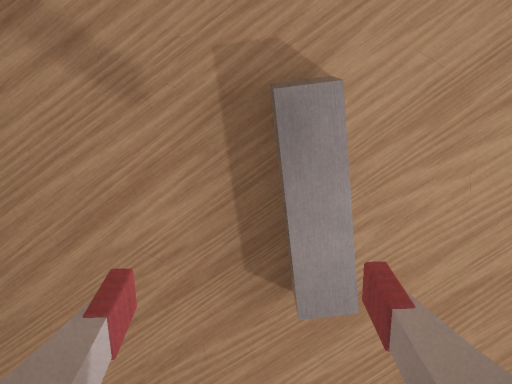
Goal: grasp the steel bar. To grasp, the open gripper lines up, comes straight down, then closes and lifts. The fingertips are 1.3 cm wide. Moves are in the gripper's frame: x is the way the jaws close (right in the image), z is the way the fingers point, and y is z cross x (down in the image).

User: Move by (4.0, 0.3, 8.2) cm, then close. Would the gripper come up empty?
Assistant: No.

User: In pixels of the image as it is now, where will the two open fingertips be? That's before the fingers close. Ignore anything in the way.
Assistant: (245, 214) and (399, 210)
